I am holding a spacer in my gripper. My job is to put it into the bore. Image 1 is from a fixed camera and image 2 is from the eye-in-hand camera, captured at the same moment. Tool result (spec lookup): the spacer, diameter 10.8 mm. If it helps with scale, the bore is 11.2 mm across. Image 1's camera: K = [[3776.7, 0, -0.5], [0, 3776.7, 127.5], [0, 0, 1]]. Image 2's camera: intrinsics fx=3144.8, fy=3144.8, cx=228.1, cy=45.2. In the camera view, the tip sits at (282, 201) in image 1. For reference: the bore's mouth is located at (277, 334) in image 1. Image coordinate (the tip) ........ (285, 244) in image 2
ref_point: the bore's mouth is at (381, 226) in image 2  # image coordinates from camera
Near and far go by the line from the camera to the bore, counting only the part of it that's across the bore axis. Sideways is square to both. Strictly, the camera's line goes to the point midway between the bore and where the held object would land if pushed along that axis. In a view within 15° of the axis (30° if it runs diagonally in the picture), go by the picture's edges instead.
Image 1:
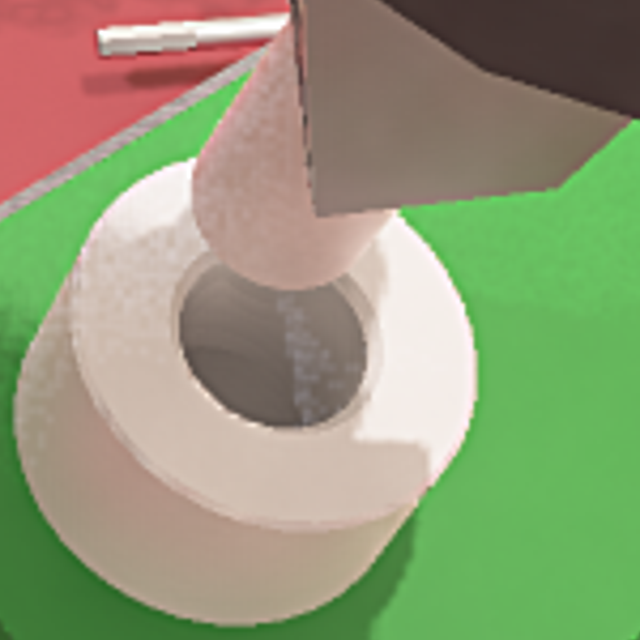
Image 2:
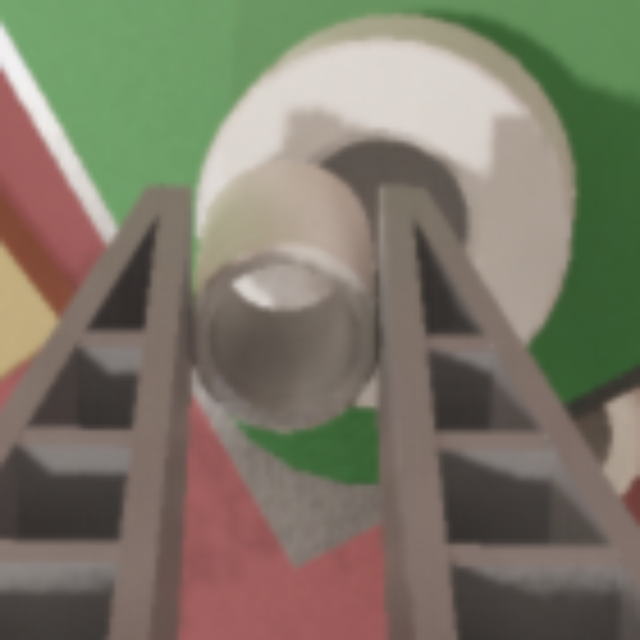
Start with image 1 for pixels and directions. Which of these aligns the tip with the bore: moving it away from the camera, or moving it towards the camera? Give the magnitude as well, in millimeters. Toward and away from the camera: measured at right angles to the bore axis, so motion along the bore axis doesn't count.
Towards, 4 mm

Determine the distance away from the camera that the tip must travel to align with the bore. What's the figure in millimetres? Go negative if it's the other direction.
-4

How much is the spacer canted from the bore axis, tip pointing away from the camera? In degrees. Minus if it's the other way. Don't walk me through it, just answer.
+6

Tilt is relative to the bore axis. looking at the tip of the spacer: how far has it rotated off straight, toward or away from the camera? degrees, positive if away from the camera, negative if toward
+6°

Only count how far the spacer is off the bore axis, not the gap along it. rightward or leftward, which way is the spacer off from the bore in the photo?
leftward

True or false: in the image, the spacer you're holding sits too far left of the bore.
True

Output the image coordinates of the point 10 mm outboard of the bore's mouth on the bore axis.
(332, 248)

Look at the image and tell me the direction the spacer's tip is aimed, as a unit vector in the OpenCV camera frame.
[-0.22, 0.41, 0.88]

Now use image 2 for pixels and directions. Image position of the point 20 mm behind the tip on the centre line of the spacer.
(284, 325)

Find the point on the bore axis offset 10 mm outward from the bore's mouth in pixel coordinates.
(368, 256)

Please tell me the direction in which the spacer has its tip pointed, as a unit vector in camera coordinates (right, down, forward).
[0.02, -0.17, 0.99]

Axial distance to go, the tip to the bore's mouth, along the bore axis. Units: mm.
5 mm

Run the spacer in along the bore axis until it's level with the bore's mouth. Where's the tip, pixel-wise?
(294, 228)

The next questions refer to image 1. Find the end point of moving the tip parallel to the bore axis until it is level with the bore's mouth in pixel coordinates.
(254, 247)

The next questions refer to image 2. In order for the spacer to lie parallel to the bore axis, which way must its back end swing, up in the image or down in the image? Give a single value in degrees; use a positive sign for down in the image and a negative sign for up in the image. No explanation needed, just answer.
-2

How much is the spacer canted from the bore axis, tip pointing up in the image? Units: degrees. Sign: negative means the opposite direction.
+2
